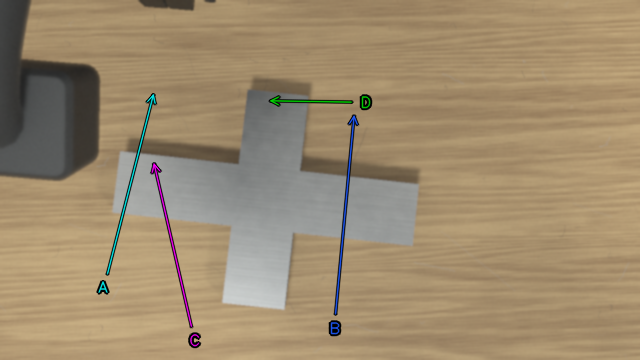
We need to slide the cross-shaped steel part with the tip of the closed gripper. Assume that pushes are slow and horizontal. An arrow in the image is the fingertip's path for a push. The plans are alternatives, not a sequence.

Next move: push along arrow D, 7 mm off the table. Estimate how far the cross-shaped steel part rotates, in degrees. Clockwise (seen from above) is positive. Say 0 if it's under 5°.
-23

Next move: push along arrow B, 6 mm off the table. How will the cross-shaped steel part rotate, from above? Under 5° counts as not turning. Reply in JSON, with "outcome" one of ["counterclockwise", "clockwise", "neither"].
{"outcome": "counterclockwise"}
